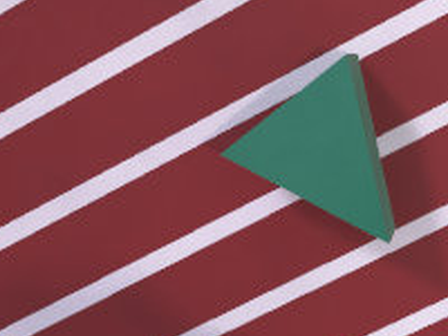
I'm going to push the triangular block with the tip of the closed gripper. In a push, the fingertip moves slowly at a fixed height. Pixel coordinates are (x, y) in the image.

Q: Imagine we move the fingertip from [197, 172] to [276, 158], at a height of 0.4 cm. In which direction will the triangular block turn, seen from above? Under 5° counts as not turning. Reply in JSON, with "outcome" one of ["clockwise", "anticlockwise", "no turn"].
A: {"outcome": "clockwise"}
